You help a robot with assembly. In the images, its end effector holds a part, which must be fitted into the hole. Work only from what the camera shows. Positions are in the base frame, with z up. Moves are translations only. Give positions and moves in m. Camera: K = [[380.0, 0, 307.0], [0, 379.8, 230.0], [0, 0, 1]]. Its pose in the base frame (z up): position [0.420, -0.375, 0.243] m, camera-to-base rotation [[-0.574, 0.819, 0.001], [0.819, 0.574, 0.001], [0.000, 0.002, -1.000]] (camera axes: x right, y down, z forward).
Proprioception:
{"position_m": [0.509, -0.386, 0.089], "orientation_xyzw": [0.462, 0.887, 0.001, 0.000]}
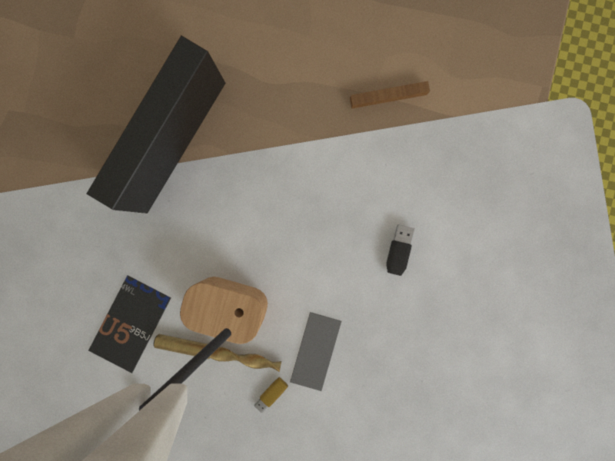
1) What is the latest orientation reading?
[0.462, 0.887, 0.001, 0.000]

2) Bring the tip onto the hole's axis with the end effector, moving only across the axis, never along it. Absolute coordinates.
[0.509, -0.388, 0.089]

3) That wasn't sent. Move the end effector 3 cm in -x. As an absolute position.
[0.479, -0.386, 0.089]
